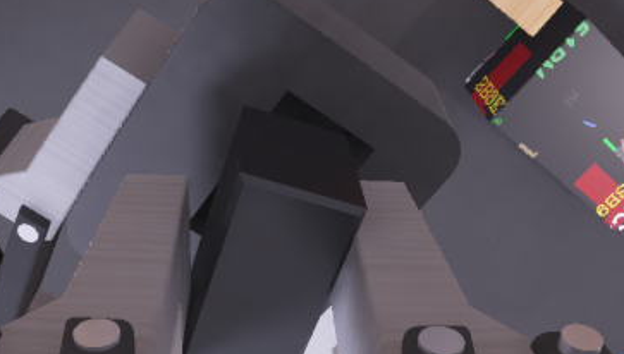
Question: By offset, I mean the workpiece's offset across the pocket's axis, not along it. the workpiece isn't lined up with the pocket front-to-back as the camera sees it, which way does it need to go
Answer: back, away from the camera

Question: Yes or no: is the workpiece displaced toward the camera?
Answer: Yes

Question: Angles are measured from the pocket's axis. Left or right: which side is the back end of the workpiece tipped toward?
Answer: Right

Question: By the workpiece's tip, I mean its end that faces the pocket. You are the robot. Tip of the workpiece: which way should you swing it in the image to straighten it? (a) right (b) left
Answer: a

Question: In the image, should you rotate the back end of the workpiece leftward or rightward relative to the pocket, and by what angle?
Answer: Leftward, 3°

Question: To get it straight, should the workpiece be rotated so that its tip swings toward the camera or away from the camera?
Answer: Toward the camera

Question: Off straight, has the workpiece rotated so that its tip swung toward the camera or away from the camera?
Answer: Away from the camera

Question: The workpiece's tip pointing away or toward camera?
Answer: away

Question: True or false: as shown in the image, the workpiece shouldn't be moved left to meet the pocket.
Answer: True

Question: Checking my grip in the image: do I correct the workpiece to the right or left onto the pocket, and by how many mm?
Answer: Right, 2 mm

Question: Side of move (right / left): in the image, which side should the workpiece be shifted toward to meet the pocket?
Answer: Right

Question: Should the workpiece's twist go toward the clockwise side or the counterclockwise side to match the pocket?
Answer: clockwise

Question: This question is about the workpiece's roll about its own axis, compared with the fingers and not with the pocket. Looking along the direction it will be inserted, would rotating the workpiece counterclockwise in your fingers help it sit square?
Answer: Yes

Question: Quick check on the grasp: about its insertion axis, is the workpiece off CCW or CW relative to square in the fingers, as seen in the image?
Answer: CW
